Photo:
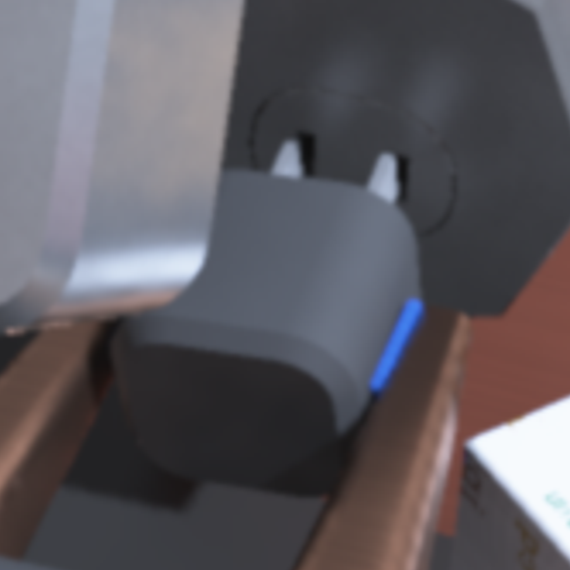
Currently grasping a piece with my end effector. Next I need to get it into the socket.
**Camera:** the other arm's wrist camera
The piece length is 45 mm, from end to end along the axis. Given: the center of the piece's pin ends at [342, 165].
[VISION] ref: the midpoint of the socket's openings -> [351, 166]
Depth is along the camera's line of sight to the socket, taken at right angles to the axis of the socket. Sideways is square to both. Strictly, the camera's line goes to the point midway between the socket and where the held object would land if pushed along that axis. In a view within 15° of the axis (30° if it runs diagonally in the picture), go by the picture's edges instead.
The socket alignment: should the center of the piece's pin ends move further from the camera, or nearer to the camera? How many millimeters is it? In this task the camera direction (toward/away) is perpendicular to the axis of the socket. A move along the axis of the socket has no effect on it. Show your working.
Tip at [342, 165], socket at [351, 166]
Gap along the axis ≈ 4.5 mm
Pushed straight in, it lands at [353, 144]
Its miss has a component of 19.7 px nearer to the camera
Scale that way ≈ 5.83 px/mm
Offset = 19.7 / 5.83 = 3.4 mm
Final answer: 3.4 mm further
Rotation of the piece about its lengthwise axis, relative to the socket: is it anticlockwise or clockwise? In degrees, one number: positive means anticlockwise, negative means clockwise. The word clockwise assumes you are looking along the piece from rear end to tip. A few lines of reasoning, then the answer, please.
Across its tip, its midline runs from [288, 158] to [395, 172]
Matched to the socket, that would run from [288, 154] to [395, 176]
So it's rolled about 6° anticlockwise
Final answer: 6
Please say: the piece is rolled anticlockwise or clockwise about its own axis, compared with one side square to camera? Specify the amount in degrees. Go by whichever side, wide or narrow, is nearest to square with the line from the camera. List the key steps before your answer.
Across its tip, its midline runs from [288, 158] to [395, 172]
Square to the camera, that would run from [290, 143] to [393, 187]
So it's rolled about 22° anticlockwise
Final answer: 22° anticlockwise
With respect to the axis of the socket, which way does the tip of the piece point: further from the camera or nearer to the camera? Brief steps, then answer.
If it were straight, the piece would be seen about 42° from end-on
It's seen about 45° from end-on
Its rear end leans 45 - 42 = 3° further from the camera, so its tip points nearer to the camera
Final answer: Nearer
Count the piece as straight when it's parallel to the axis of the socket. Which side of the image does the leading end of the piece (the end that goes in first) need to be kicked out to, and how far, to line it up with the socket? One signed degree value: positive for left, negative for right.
-4°
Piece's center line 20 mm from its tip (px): [296, 271]
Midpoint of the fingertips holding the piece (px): [290, 292]
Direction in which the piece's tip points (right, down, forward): [0.31, -0.70, 0.65]
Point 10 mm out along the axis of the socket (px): [326, 212]
